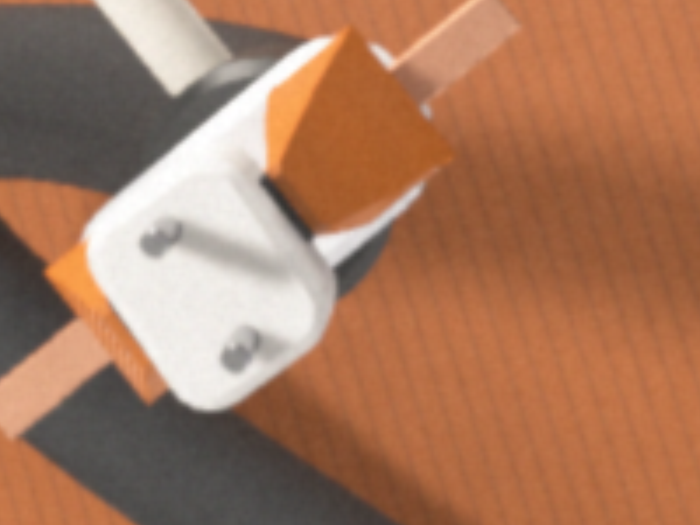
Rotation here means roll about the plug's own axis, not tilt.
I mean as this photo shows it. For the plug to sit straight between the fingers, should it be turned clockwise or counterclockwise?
counterclockwise
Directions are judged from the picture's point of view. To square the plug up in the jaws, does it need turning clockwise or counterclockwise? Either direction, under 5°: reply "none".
none
